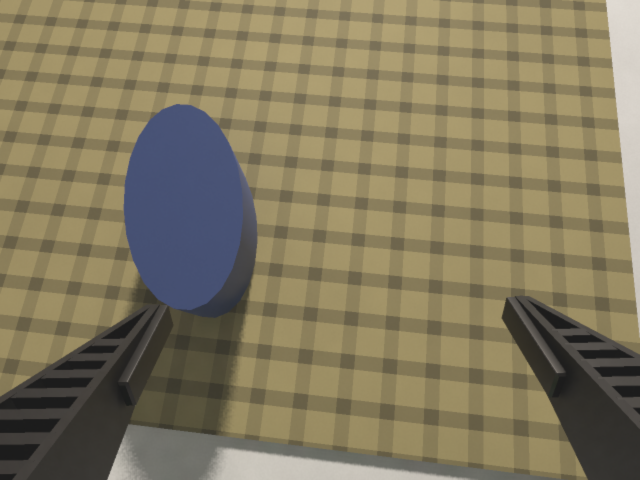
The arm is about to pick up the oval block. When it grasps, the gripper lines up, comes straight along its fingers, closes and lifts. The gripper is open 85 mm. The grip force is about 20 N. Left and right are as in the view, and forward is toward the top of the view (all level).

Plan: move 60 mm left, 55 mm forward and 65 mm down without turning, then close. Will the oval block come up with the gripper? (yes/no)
yes

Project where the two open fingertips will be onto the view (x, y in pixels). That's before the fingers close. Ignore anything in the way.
(106, 204) and (293, 199)

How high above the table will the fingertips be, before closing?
11 mm

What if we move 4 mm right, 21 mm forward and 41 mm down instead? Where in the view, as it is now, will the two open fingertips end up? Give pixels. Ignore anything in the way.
(230, 266) and (461, 260)

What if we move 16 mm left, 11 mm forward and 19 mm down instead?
(146, 284) and (419, 278)

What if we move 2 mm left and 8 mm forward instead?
(168, 282) and (492, 274)

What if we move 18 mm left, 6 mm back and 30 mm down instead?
(149, 343) and (411, 337)
